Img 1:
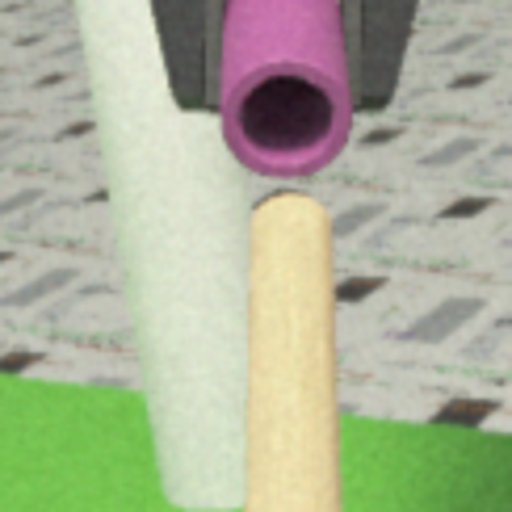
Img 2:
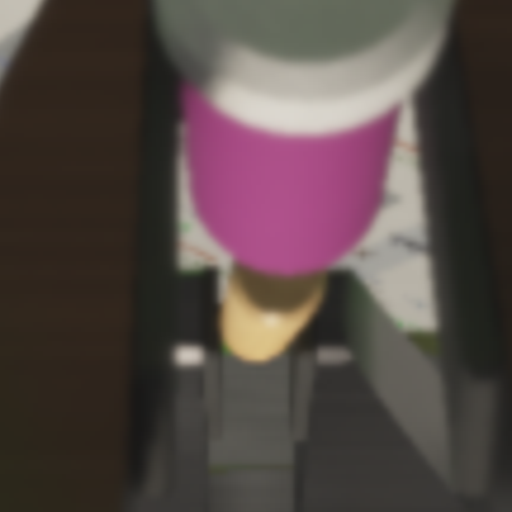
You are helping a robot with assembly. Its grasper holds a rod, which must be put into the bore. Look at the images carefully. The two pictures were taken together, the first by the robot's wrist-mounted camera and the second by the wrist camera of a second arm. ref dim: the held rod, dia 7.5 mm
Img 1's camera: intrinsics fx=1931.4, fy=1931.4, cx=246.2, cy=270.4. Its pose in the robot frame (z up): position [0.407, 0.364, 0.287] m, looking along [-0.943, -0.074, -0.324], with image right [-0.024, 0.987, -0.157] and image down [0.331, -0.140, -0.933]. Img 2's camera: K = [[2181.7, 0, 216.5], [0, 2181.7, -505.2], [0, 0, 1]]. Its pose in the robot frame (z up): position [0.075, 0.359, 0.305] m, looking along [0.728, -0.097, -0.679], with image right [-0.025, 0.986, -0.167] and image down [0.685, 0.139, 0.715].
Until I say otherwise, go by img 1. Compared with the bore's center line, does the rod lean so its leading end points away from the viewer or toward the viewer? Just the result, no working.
toward

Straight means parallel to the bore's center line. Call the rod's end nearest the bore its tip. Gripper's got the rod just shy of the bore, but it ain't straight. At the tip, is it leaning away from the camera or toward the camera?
Toward

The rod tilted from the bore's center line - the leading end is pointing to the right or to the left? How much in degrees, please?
right, 1.3°

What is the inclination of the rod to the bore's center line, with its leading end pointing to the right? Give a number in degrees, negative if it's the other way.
1.3

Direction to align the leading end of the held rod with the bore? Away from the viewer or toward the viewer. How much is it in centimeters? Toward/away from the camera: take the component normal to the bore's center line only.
away, 0.01 cm

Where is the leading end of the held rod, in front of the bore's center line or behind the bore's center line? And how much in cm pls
in front, 0.01 cm
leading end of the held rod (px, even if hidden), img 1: (291, 224)
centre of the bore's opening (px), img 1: (286, 120)
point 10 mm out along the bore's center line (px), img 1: (288, 160)
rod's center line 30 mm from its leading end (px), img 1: (292, 454)
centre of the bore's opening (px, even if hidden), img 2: (286, 173)
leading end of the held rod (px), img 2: (278, 273)
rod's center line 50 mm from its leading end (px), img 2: (260, 313)
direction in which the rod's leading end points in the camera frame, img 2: [0.01, -0.40, -0.91]
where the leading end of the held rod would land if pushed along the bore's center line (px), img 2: (286, 174)
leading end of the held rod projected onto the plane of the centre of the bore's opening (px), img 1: (286, 119)
